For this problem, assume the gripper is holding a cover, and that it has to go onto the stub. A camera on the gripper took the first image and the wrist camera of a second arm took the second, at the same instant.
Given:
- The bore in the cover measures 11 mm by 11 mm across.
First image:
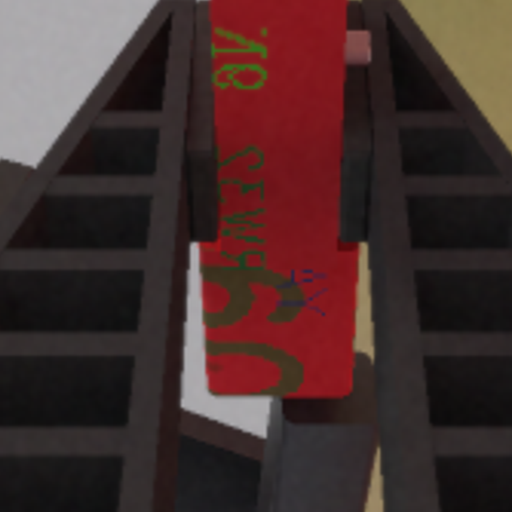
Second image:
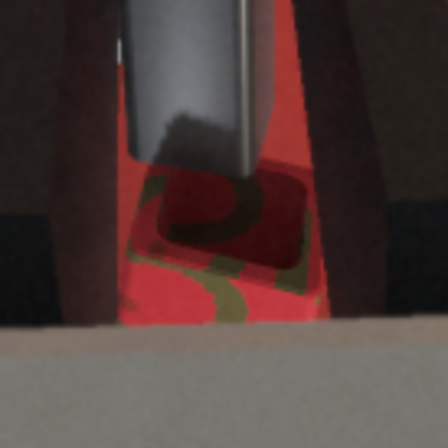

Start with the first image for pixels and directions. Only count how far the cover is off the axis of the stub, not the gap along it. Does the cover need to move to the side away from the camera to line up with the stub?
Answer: No

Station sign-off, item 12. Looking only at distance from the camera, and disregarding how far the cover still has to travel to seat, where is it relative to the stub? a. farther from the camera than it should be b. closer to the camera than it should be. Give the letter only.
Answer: a

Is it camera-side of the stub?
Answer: No.

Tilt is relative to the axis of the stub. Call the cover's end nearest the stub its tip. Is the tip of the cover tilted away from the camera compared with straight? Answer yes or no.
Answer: yes

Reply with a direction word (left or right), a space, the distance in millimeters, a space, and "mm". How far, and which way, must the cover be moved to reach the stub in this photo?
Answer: right 5.7 mm

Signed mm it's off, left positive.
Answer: 5.7 mm

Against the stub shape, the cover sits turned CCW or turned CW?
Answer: CW

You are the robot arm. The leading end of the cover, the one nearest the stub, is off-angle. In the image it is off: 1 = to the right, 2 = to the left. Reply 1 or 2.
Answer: 1

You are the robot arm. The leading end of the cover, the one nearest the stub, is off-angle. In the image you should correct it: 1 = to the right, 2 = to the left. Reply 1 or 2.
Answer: 2

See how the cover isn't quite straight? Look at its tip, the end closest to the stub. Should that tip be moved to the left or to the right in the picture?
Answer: Left
